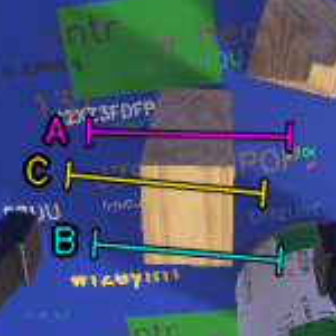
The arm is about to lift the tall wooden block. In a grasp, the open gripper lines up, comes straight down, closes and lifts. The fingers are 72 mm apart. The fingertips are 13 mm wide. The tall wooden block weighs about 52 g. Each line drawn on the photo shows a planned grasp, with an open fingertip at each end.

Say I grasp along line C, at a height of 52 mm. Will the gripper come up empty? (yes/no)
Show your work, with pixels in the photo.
Open fingertips: (68, 174) and (263, 193)
Way in: clear.
The fingers overlap it by 22 mm from their tips.
Width at the pads: 31 mm
Once gripped, the pads press on it about 5° from head-on.
Weight: about 52 g
Center of mass: (192, 168), 1 mm horizontally from the middle of where it's gripped
The pads can hold that.
Answer: no
